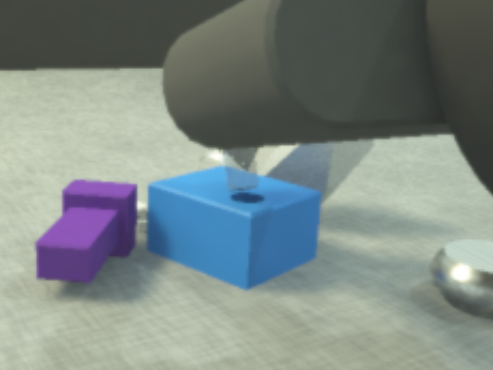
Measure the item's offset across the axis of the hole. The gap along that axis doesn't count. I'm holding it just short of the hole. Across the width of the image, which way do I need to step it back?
To the right.
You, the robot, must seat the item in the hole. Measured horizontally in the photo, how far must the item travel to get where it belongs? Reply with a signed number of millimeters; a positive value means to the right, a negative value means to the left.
+1.5 mm
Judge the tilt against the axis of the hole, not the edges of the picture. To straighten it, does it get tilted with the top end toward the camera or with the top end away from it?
Top toward
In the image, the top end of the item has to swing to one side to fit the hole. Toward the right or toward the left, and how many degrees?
Toward the right, 11°
